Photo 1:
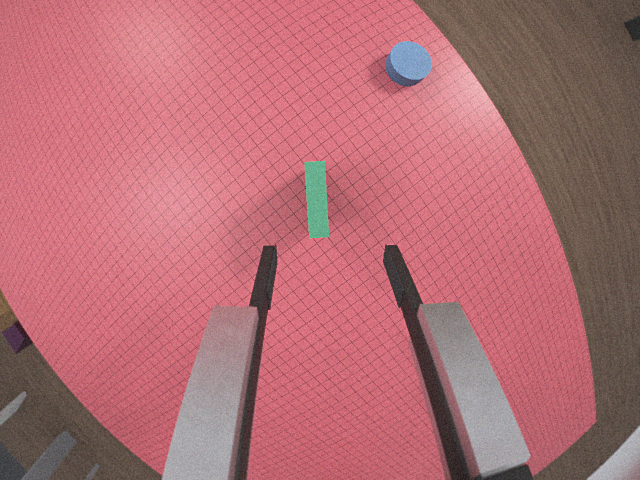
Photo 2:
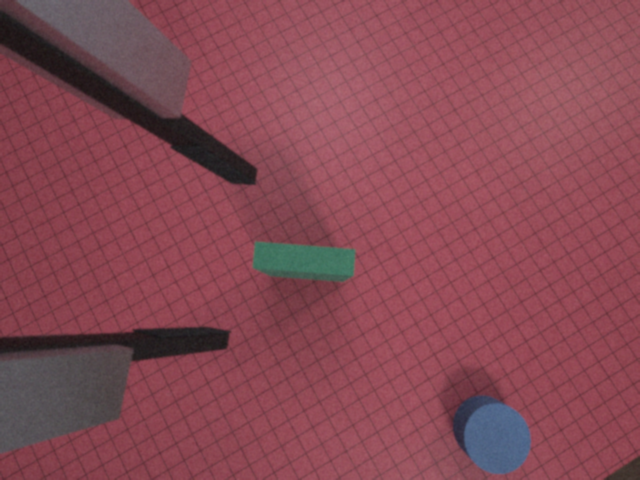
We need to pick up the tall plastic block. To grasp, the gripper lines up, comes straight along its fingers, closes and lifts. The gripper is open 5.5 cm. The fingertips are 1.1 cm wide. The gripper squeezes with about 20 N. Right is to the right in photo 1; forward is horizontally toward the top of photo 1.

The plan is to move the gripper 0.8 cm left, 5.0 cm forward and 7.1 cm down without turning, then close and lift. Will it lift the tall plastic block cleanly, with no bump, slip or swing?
Yes

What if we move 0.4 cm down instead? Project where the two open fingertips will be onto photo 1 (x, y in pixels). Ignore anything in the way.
(277, 251) and (382, 251)

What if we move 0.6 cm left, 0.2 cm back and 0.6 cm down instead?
(266, 254) and (370, 254)

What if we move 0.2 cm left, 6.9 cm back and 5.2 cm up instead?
(269, 430) and (393, 426)

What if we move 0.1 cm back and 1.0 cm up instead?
(274, 261) and (388, 260)

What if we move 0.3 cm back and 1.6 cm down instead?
(280, 252) and (377, 252)

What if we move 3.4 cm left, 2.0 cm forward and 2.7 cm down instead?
(225, 210) and (317, 209)

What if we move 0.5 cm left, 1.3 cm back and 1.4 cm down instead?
(271, 269) and (368, 269)

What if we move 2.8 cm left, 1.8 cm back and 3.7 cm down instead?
(242, 268) and (327, 268)
